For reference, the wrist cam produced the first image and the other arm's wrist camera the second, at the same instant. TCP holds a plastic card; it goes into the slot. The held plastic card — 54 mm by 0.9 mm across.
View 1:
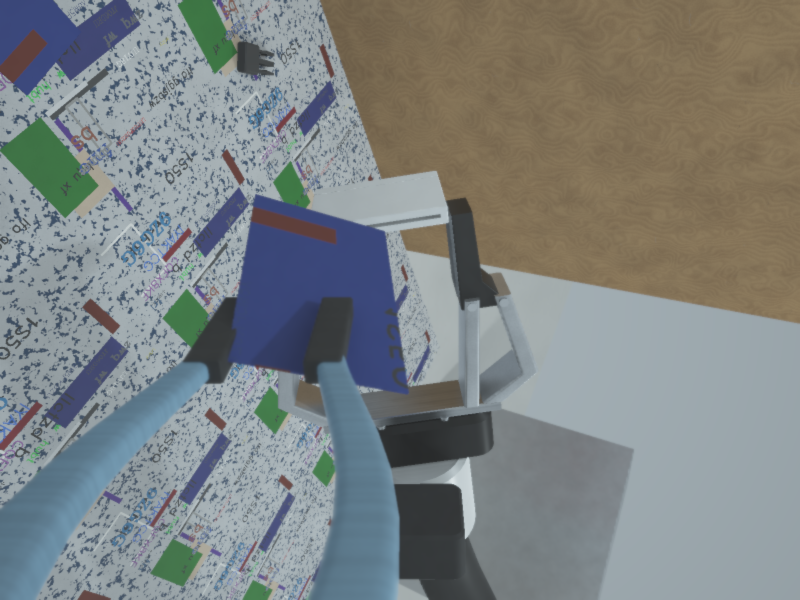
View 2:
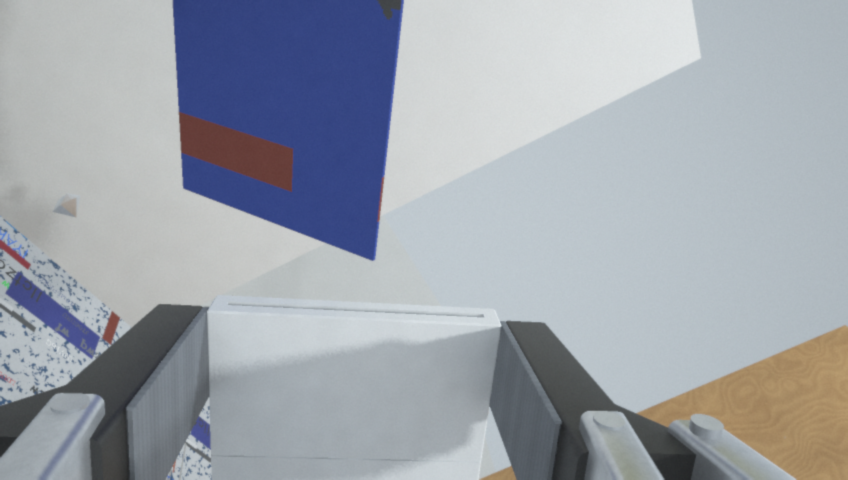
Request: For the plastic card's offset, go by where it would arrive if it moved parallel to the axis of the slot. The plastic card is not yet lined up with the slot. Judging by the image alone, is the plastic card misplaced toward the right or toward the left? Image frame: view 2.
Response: Toward the left

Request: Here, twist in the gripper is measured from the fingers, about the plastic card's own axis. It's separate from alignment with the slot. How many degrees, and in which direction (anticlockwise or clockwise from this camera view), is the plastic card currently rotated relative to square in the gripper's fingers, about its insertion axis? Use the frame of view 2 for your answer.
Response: 23°, clockwise

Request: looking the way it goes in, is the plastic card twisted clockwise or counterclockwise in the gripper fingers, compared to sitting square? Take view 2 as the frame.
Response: clockwise

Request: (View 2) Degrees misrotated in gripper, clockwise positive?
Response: +23°

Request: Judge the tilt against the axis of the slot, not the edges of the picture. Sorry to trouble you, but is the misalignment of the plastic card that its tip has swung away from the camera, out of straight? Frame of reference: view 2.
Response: Yes

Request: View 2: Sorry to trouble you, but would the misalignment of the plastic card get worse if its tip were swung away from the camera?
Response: Yes

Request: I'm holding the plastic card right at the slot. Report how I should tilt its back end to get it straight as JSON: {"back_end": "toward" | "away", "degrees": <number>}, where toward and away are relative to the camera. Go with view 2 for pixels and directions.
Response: {"back_end": "away", "degrees": 9}

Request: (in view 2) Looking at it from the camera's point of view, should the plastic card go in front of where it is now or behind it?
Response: front

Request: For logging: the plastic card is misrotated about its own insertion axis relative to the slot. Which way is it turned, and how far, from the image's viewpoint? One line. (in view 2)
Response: clockwise 30 degrees

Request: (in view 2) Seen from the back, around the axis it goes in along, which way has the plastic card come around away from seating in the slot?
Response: Clockwise
